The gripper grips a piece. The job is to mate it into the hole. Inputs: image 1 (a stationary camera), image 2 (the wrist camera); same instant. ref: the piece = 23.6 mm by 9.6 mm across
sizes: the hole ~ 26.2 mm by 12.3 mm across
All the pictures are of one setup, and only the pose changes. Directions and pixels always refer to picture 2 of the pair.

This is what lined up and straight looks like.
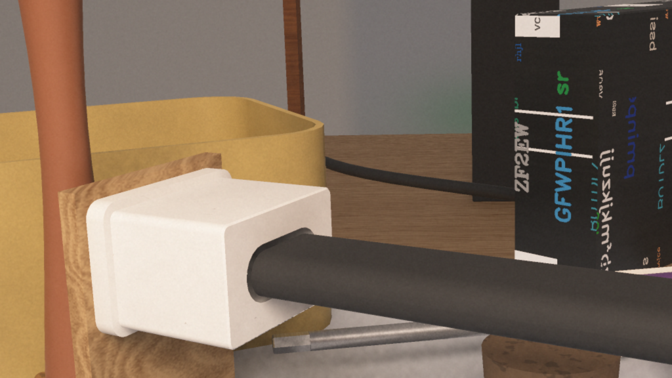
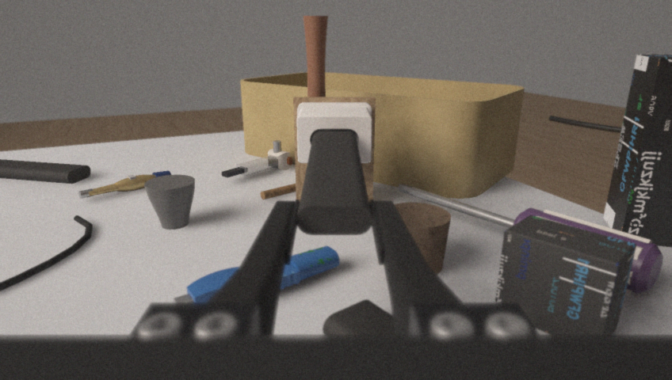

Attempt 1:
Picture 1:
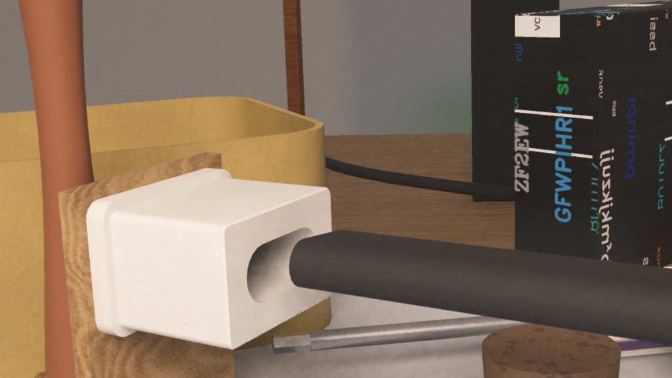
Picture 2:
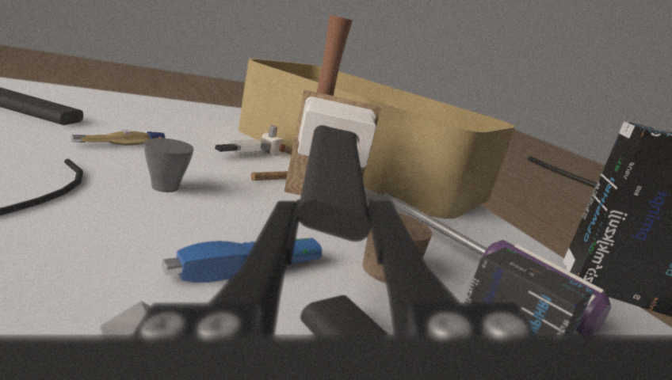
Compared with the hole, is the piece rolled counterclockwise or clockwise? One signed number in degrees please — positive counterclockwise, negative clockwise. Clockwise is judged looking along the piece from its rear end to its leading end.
-6
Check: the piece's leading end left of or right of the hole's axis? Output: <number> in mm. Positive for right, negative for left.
-0.9

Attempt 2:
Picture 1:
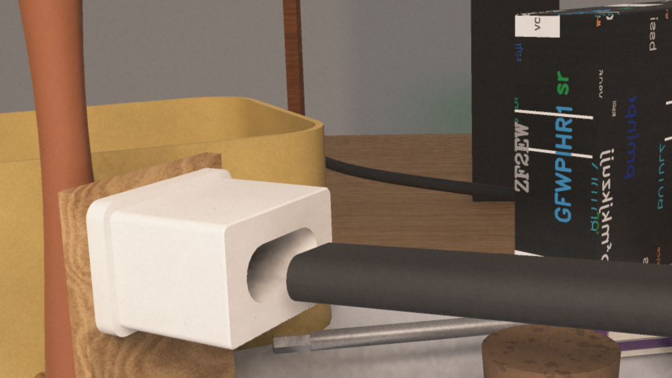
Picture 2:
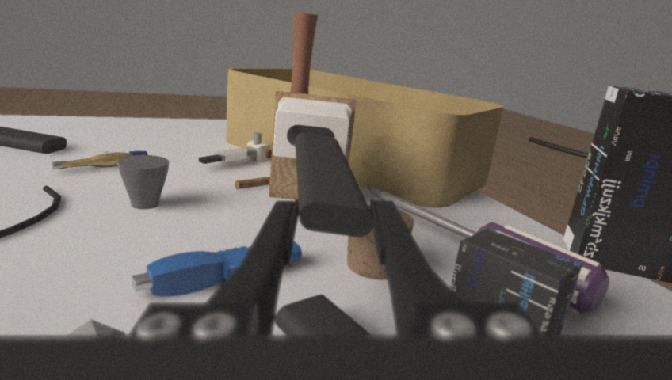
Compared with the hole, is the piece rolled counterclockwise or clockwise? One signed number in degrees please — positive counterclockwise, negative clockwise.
-5
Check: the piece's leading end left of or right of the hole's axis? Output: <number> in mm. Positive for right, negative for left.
3.5

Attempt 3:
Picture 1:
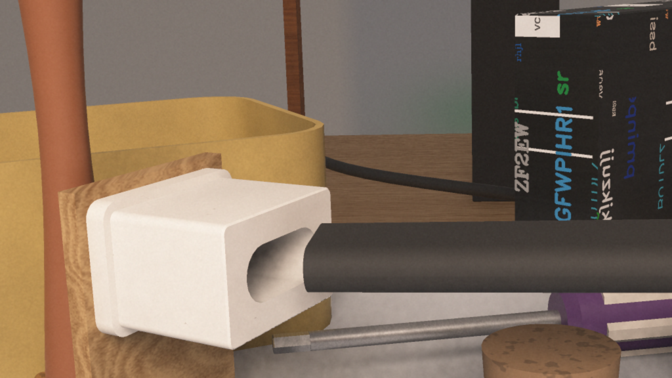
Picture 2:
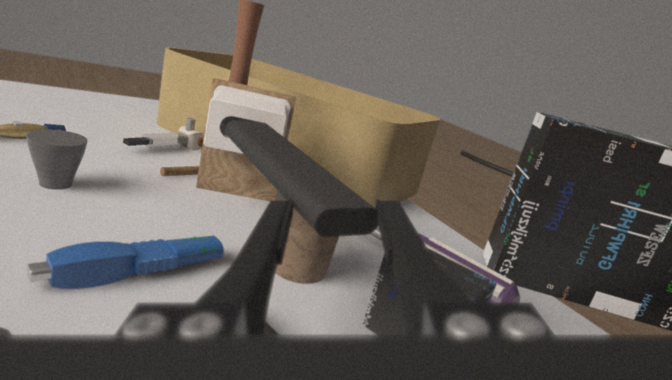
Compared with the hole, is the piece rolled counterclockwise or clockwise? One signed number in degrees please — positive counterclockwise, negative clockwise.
4
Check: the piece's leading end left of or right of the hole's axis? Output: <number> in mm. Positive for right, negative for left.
2.1

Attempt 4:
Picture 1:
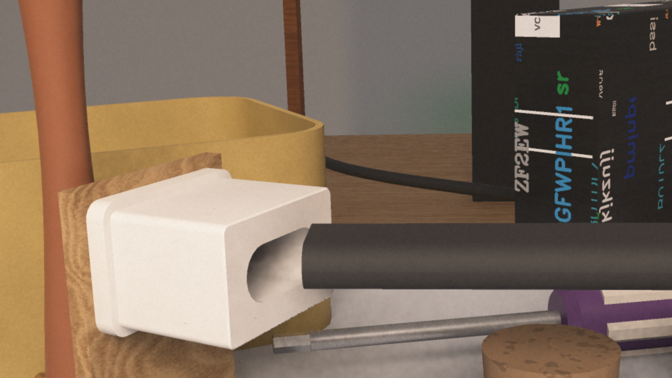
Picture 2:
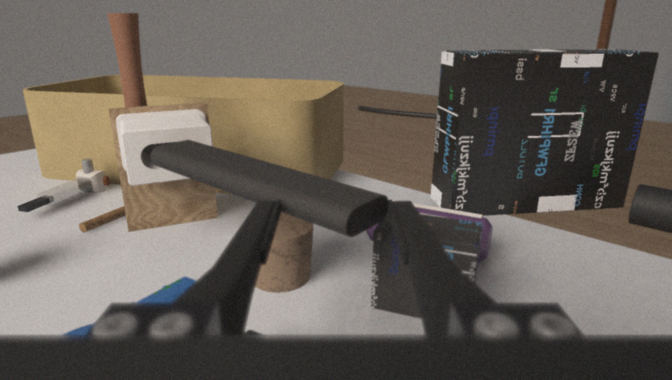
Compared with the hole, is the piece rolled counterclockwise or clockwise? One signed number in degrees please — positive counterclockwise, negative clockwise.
0
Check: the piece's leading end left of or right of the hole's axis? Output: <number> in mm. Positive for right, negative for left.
1.9

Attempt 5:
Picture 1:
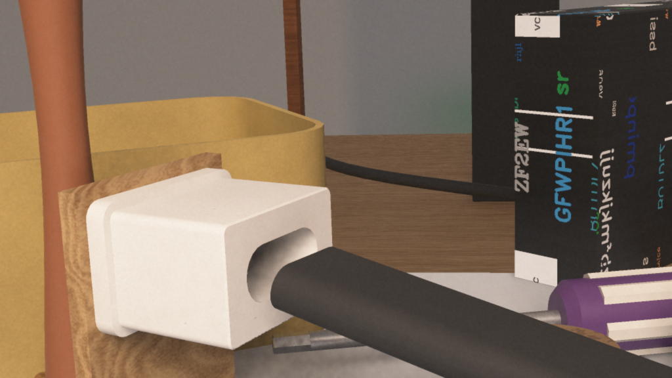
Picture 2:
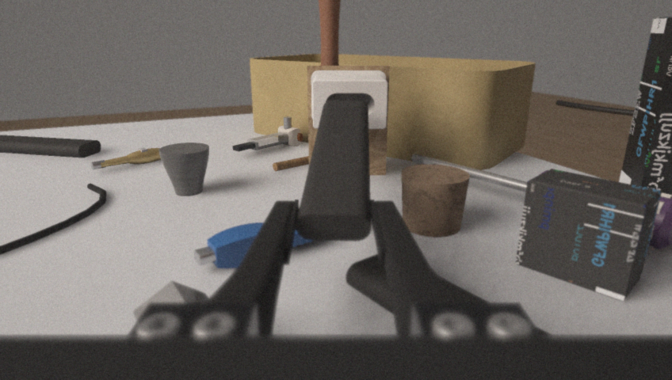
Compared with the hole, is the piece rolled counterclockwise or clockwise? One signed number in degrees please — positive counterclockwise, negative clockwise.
0
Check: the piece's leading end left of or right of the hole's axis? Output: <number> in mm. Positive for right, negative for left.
-2.5
